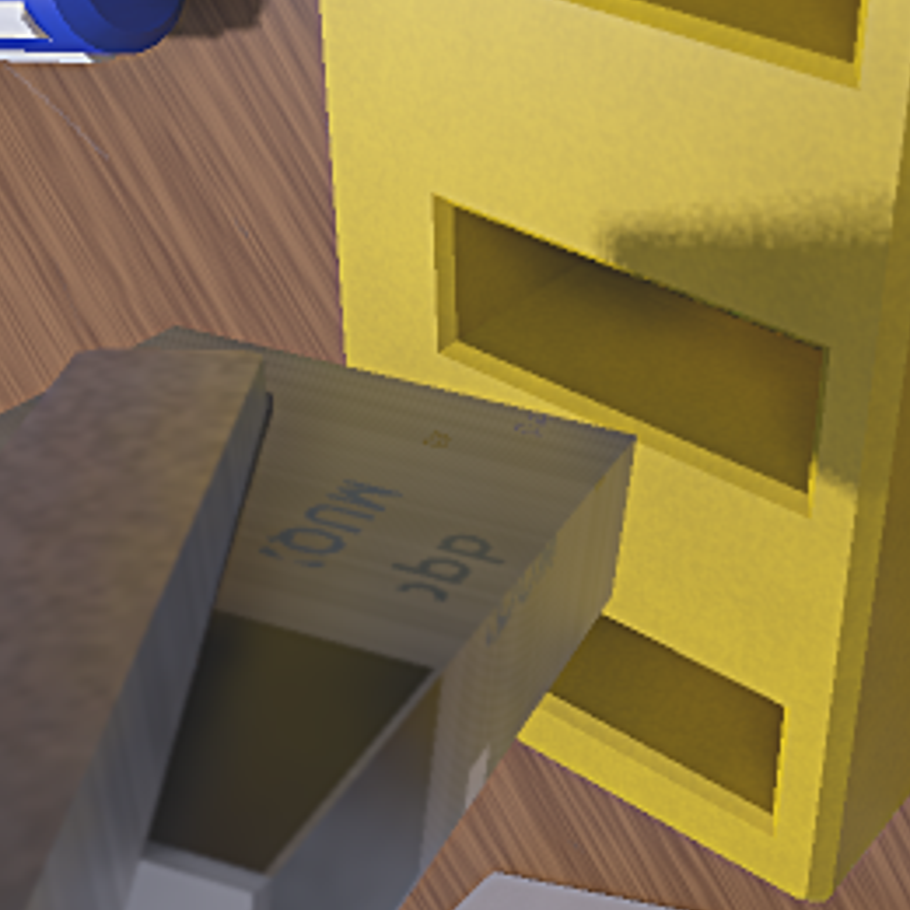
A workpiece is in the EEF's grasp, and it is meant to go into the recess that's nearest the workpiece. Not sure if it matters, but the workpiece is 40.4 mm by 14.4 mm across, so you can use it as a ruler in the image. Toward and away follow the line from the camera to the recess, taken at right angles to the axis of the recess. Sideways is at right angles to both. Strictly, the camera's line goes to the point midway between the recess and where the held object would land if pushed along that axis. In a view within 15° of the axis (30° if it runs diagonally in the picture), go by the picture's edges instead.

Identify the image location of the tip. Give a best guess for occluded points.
(394, 457)
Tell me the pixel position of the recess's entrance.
(615, 350)
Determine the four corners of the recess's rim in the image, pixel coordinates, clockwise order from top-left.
(443, 209), (815, 355), (799, 501), (447, 346)
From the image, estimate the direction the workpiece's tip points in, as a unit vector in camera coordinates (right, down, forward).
[0.24, -0.28, 0.93]
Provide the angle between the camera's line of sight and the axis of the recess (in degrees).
47°
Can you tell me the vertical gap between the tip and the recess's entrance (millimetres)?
24.8 mm
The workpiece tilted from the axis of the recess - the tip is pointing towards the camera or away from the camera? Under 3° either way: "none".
away
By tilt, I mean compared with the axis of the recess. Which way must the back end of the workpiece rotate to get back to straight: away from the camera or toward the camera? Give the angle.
Away from the camera, 24°
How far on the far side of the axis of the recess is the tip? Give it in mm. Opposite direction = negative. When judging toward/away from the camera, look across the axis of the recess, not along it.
3.0
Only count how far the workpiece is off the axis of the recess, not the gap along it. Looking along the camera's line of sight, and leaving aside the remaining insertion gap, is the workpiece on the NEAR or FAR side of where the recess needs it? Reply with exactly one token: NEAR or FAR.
FAR
